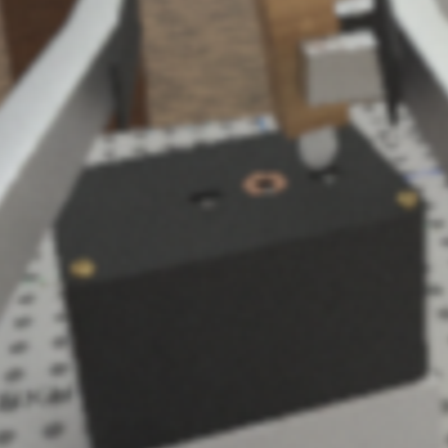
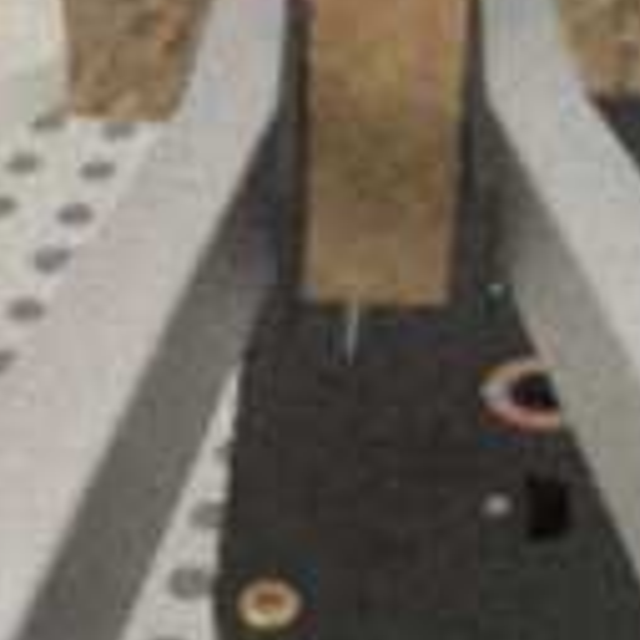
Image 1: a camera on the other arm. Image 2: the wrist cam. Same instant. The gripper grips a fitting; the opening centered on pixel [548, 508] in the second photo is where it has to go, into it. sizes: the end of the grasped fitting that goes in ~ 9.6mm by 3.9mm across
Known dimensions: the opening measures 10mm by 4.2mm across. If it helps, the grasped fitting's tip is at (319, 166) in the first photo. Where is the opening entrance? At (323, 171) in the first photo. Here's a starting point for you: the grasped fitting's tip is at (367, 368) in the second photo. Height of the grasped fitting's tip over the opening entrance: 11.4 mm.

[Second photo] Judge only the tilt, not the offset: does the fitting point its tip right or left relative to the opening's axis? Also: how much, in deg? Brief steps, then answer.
Tip at (367, 368)
30 mm back along its center line: (383, 80)
If it were straight, that would be at (364, 92)
The difference has a component of 17.8 px right
At about 11.5 px/mm, that's 17.8 / 11.5 = 1.5 mm
Its top leans asin(1.5 / 30) = 3° that way, so its tip points left
=> Left, 3°
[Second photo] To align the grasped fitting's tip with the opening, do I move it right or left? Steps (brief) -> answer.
Tip at (367, 368), opening at (548, 508)
Gap along the axis ≈ 11.4 mm
Pushed straight in, it lands at (368, 460)
Its miss has a component of 181.4 px left
Scale that way ≈ 10.35 px/mm
Offset = 181.4 / 10.35 = 17.5 mm
=> Right
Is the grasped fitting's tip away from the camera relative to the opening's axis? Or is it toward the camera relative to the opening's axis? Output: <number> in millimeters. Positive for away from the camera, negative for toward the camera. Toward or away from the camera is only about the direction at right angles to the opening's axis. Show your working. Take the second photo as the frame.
The second photo: tip at (367, 368), opening at (548, 508)
The first photo: tip at (319, 166), opening at (323, 171)
Let g be the gap along the axis, d the offset away from the second photo's camera, and s the offset to the right in the second photo
s ≈ -17.5 mm
In the second photo it looks 12.0 mm out along the axis: 0.74 g + 0.67 d + 0.04 s = 12.0
In the first photo it looks -1.0 mm across the axis (right is positive): -0.96 d - 0.29 s = -1.0
Solving: g = 11.4 mm, d = 6.3 mm
=> 6.3
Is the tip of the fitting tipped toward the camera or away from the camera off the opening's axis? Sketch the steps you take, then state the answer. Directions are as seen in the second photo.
Tip at (367, 368)
30 mm back along its center line: (383, 80)
If it were straight, that would be at (364, 92)
The difference has a component of 14.0 px away from the camera
At about 5.92 px/mm, that's 14.0 / 5.92 = 2.4 mm
Its top leans asin(2.4 / 30) = 5° that way, so its tip points toward the camera
=> Toward
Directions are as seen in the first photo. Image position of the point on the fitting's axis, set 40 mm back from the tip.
(296, 21)
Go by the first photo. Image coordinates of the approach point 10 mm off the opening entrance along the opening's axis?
(321, 140)
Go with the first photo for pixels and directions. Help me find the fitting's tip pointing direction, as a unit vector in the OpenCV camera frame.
[0.16, 0.93, 0.32]
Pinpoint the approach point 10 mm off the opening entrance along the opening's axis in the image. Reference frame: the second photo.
(553, 427)
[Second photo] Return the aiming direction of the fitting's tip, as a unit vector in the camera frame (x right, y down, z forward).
[-0.06, 0.87, 0.48]
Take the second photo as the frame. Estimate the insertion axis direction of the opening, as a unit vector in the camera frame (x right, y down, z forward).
[0.00, 0.84, 0.55]
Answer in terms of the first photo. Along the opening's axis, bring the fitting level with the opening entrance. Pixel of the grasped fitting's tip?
(321, 204)
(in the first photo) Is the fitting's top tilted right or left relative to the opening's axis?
Left
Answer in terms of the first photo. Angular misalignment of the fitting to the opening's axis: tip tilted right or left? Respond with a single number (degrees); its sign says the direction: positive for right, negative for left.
5
